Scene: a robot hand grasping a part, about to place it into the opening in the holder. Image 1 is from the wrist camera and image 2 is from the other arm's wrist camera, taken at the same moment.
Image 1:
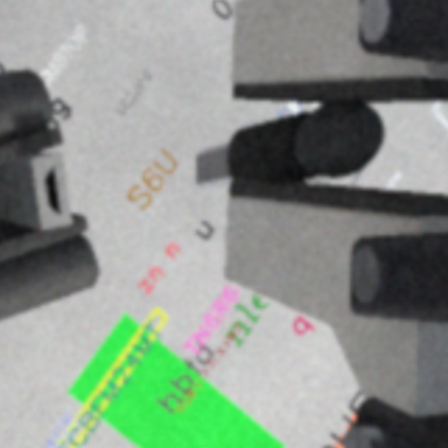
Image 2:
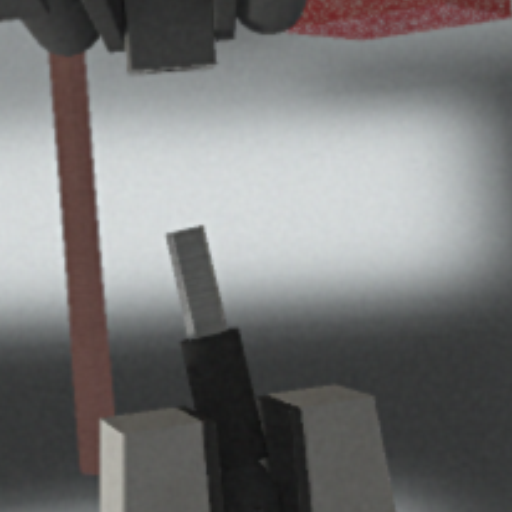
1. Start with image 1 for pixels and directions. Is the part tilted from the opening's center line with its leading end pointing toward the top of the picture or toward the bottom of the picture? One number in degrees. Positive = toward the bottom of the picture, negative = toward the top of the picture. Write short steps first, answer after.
Leading end at (198, 170)
30 mm back along its center line: (316, 143)
If it were straight, that would be at (323, 180)
The difference has a component of 35.8 px toward the top of the picture
At about 9.59 px/mm, that's 35.8 / 9.59 = 3.7 mm
Its tail end leans asin(3.7 / 30) = 7° that way, so its leading end points toward the bottom of the picture
Answer: 7
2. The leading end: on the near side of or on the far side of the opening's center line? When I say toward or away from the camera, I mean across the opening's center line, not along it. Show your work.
Image 1: leading end at (198, 170), opening at (52, 191)
Image 2: leading end at (185, 228), opening at (171, 70)
Let g be the gap along the axis, d the offset away from image 1's camera, and s the offset downward in image 1
s ≈ -4.8 mm
In image 1 it looks 17.1 mm out along the axis: 0.33 g + 0.94 d + 0.04 s = 17.1
In image 2 it looks 19.2 mm out along the axis: 0.99 g + 0.12 d - 0.05 s = 19.2
Solving: g = 17.7 mm, d = 12.2 mm
Answer: far side
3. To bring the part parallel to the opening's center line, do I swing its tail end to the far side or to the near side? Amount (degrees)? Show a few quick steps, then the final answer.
Leading end at (198, 170)
30 mm back along its center line: (316, 143)
If it were straight, that would be at (323, 180)
The difference has a component of 9.6 px to the near side
At about 8.22 px/mm, that's 9.6 / 8.22 = 1.2 mm
Its tail end leans asin(1.2 / 30) = 2° that way, so its leading end points to the far side
Answer: far side, 2°
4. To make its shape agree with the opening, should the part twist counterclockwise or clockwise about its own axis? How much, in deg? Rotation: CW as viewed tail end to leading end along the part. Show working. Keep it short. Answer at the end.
Across its leading end, its midline runs from (198, 150) to (198, 189)
Matched to the opening, that would run from (194, 151) to (202, 189)
So it's rolled about 11° clockwise
Answer: counterclockwise, 11°
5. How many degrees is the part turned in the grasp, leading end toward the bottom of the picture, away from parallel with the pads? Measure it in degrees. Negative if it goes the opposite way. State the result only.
7
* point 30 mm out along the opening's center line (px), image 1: (143, 205)
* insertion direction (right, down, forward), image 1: [-0.52, -0.01, 0.86]
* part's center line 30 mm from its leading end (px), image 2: (242, 479)
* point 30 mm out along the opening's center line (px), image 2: (197, 346)
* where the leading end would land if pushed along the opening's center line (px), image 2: (171, 84)
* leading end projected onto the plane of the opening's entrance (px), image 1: (142, 165)
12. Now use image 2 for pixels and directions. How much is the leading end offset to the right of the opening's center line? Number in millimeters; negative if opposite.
-0.2
